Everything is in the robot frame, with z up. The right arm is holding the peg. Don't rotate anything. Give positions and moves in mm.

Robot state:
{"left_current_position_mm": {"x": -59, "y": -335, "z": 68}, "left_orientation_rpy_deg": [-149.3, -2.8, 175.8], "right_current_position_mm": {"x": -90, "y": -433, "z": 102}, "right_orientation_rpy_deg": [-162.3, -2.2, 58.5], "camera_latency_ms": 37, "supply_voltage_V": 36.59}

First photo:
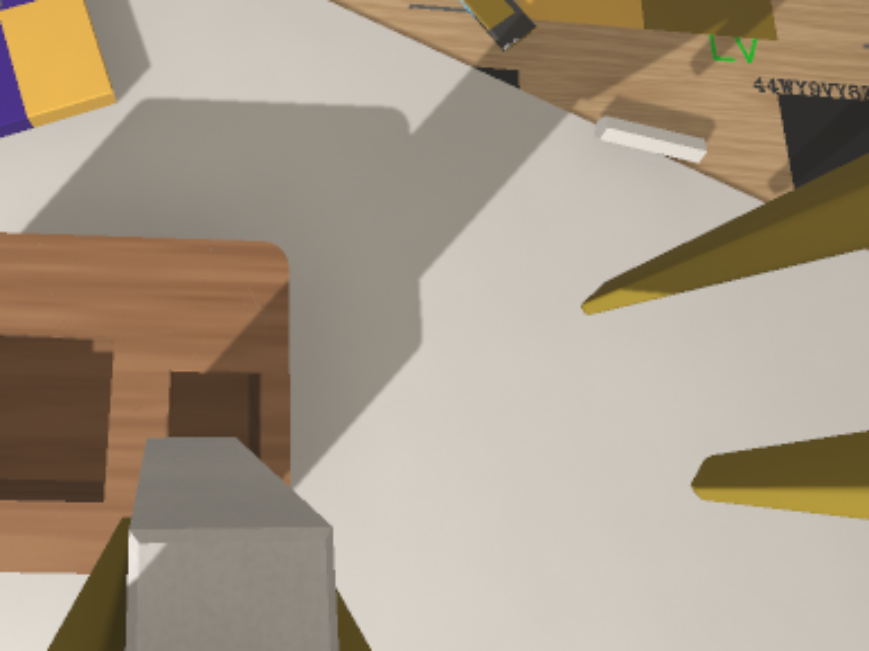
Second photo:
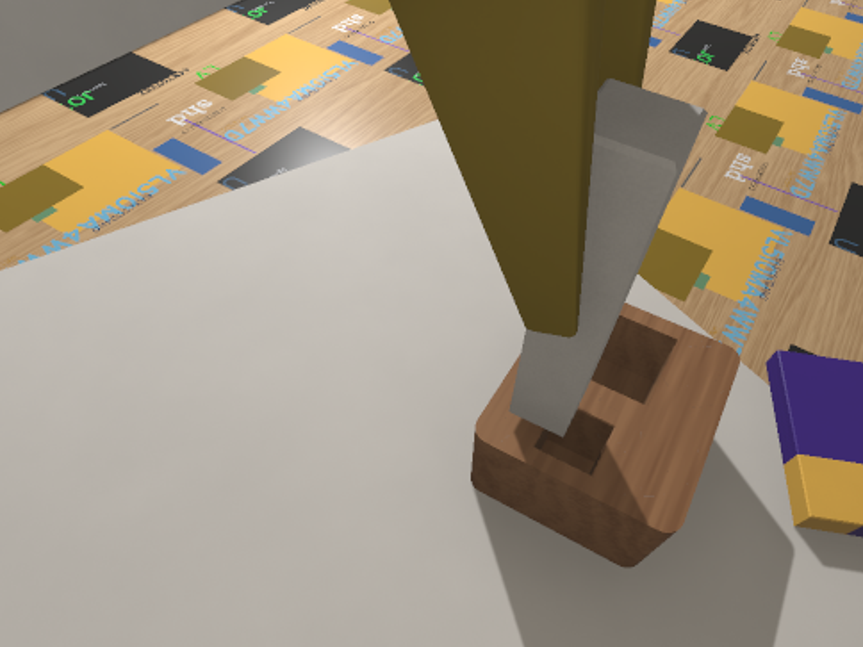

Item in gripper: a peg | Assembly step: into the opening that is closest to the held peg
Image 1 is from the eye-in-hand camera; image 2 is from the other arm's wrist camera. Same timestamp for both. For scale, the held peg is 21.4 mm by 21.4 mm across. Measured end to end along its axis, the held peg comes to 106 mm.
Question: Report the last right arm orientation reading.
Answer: [-162.3, -2.2, 58.5]

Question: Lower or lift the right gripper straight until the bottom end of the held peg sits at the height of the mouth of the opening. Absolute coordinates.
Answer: {"x": -90, "y": -433, "z": 99}

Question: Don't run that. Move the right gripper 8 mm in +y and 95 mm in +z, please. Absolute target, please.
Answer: {"x": -90, "y": -425, "z": 197}
